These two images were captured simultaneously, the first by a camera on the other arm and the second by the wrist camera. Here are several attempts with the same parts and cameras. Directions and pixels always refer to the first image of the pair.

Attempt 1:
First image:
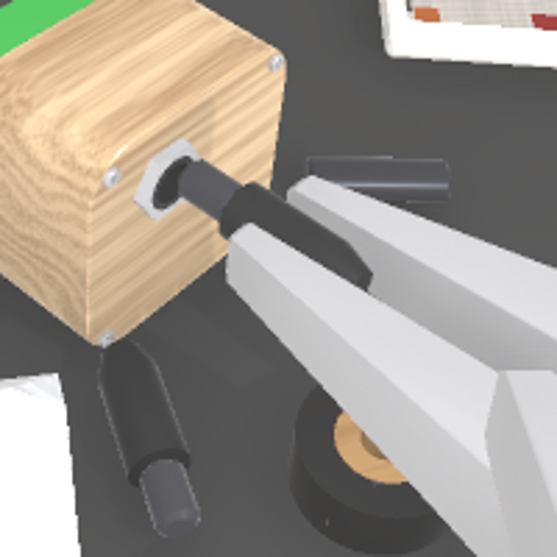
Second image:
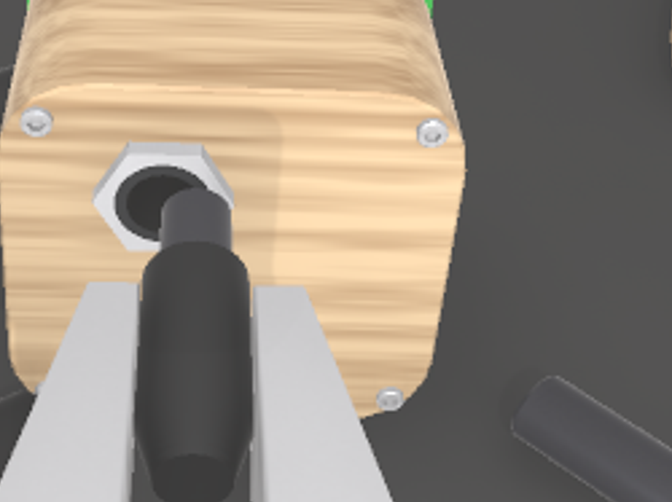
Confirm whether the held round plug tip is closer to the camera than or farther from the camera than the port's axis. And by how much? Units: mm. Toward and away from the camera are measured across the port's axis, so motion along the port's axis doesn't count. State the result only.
farther, 3.2 mm
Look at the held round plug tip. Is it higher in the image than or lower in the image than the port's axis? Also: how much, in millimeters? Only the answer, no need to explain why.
higher, 3.0 mm
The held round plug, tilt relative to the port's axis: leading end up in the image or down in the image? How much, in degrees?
0 deg
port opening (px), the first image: [173, 183]

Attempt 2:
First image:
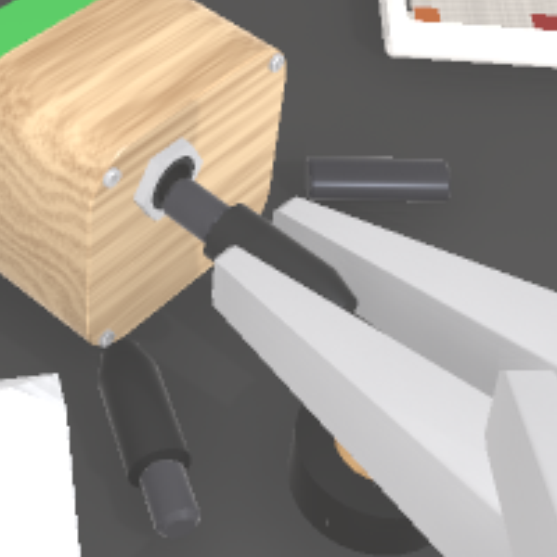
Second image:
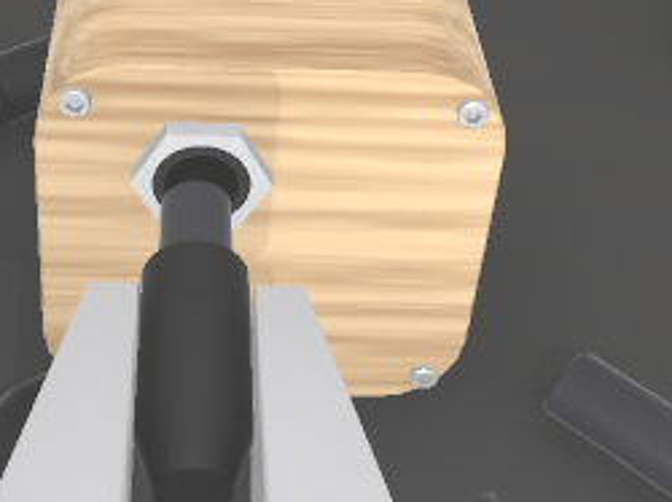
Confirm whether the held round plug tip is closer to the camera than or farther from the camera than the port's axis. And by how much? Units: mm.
farther, 1.1 mm
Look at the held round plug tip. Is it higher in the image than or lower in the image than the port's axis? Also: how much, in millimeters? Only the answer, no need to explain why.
lower, 1.7 mm
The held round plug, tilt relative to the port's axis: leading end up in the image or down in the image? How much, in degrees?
up, 2 deg
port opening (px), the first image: [173, 183]

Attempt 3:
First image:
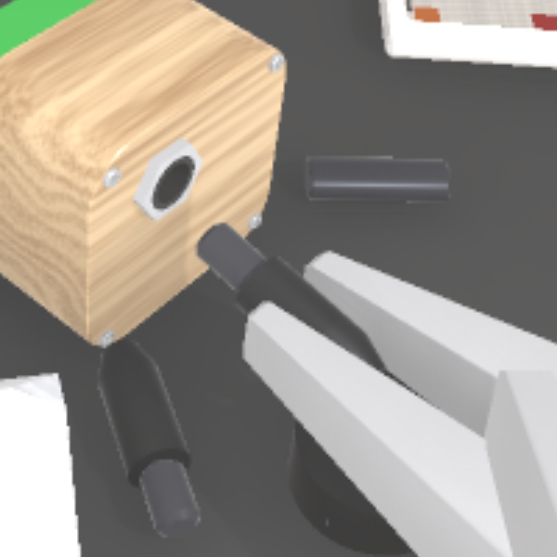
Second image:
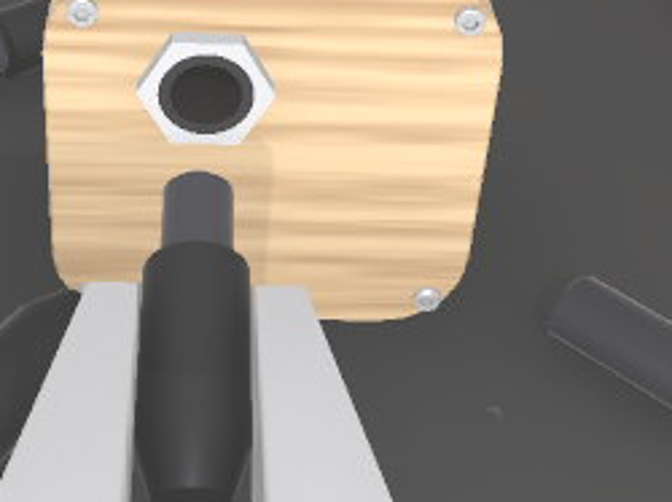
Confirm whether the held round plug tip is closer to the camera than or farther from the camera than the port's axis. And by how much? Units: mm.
farther, 5.1 mm
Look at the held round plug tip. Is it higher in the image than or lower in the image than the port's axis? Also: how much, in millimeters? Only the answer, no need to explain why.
lower, 4.9 mm
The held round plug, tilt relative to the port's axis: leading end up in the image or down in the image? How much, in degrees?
up, 7 deg
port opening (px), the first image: [173, 183]

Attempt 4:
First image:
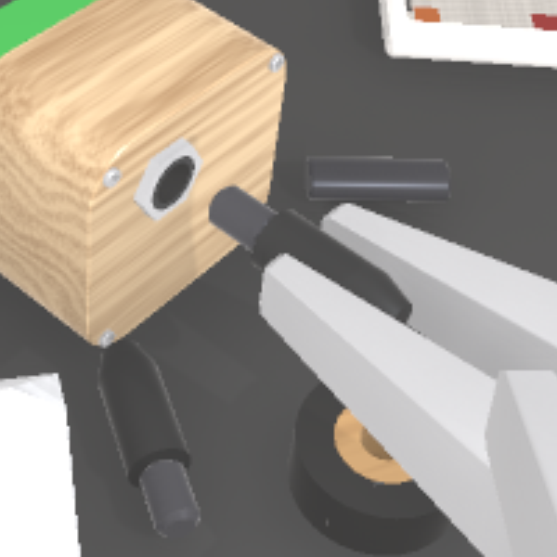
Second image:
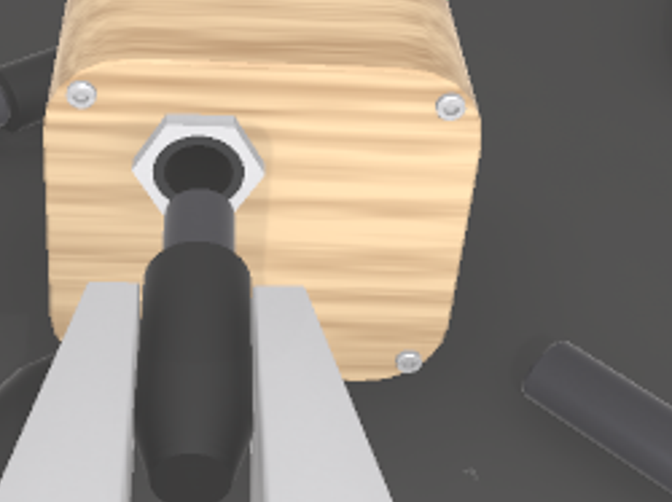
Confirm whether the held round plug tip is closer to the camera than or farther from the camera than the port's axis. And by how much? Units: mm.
closer, 2.3 mm
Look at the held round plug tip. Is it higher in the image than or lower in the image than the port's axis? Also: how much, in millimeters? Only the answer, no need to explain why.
higher, 2.1 mm
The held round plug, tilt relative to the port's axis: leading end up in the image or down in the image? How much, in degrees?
0 deg
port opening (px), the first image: [173, 183]

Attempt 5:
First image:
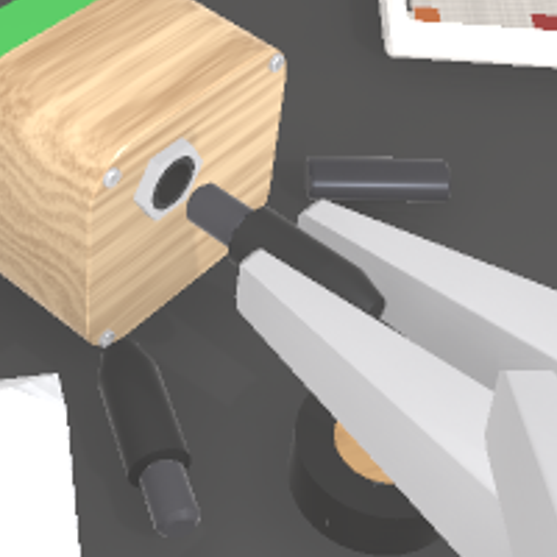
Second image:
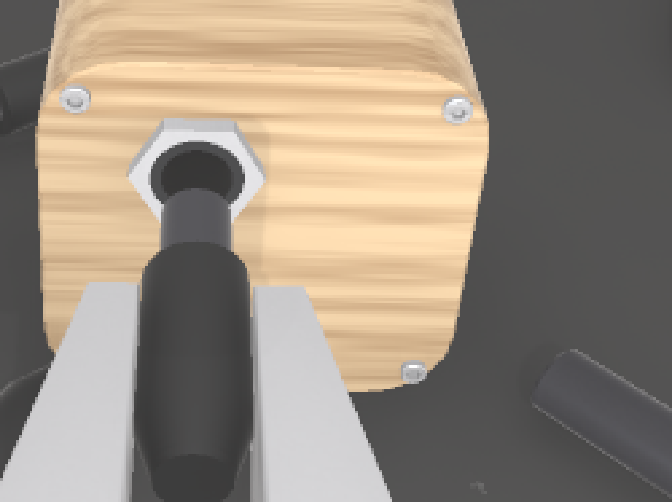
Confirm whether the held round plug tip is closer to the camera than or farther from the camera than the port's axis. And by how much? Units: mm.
0.0 mm
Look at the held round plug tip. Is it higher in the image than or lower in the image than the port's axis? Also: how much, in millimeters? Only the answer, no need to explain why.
0.0 mm
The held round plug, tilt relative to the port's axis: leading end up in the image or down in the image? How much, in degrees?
0 deg
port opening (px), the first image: [173, 183]

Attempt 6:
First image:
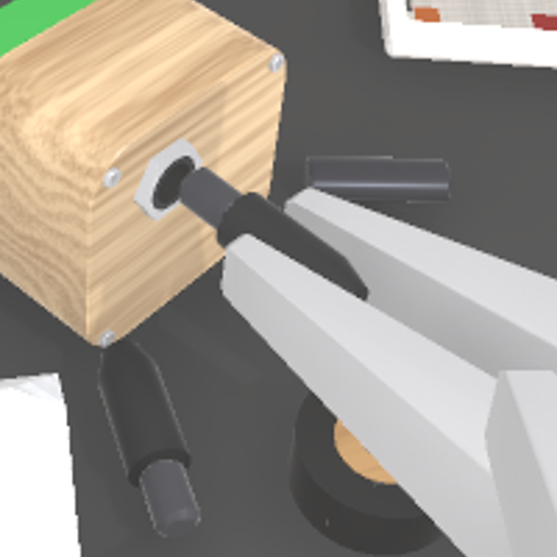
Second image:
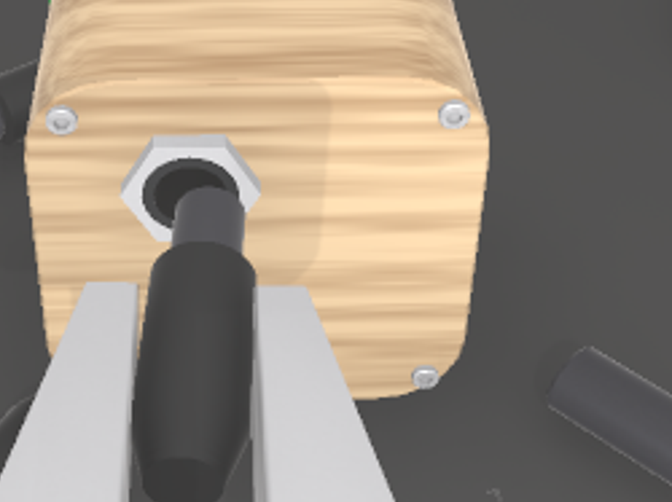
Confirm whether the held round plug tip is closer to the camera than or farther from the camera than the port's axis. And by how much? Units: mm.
farther, 1.8 mm
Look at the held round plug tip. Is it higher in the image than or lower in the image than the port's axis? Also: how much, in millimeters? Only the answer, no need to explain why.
higher, 2.0 mm
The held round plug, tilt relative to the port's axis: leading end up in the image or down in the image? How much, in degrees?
up, 3 deg
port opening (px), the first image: [173, 183]
